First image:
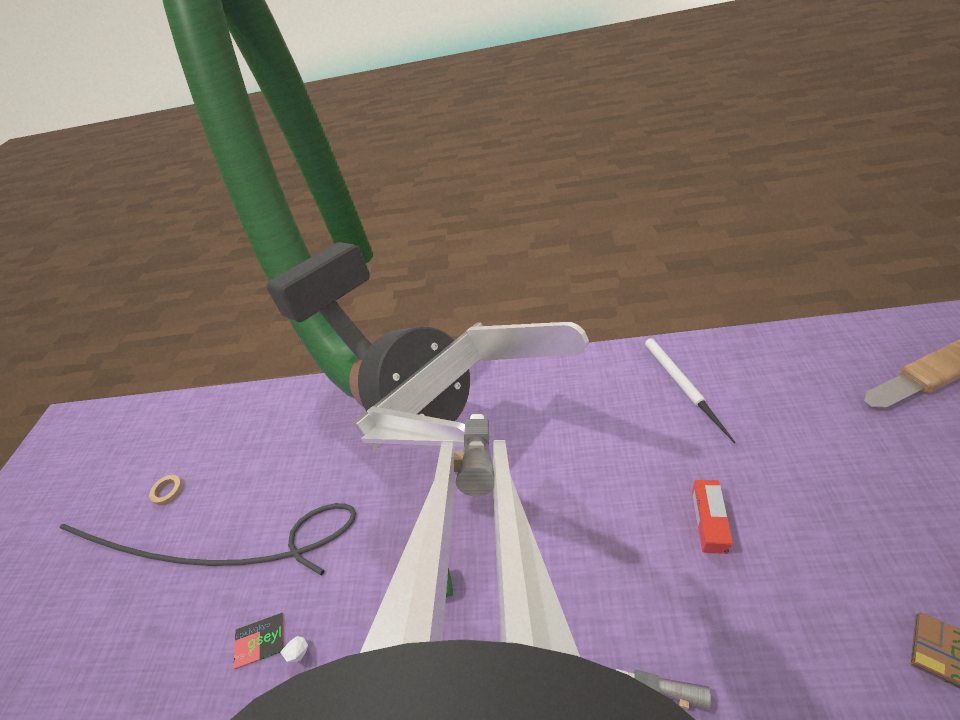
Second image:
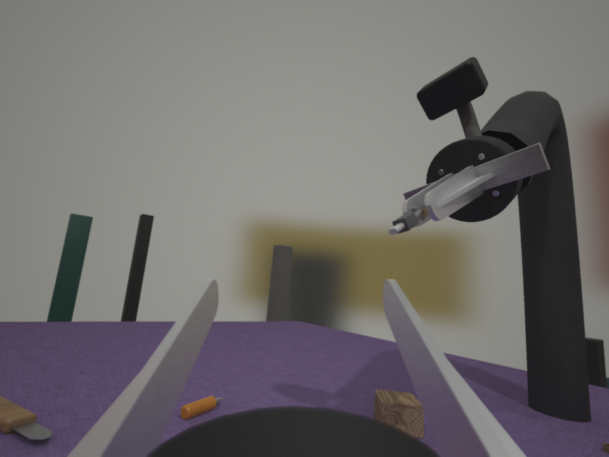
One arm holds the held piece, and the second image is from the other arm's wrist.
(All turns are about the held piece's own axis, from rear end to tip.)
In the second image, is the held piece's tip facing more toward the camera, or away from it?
Toward

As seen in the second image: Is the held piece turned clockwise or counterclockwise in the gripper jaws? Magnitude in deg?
0°
